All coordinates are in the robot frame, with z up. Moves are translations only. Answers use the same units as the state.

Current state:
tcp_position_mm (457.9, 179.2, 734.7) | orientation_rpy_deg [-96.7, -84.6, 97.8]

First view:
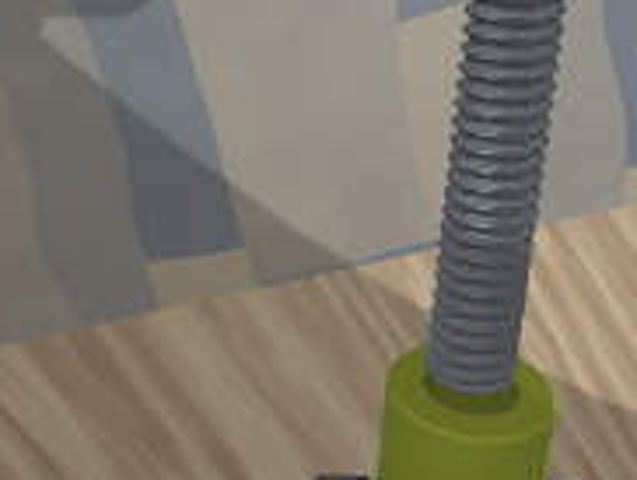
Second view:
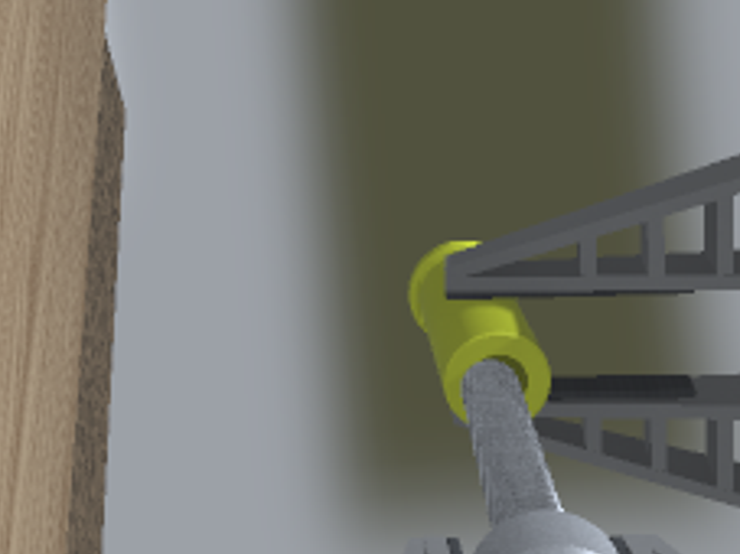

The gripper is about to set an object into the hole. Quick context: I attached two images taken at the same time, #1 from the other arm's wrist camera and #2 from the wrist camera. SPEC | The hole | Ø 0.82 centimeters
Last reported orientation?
[-96.7, -84.6, 97.8]
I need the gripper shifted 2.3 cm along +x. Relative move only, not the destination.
(23.0, 0.0, 0.0)
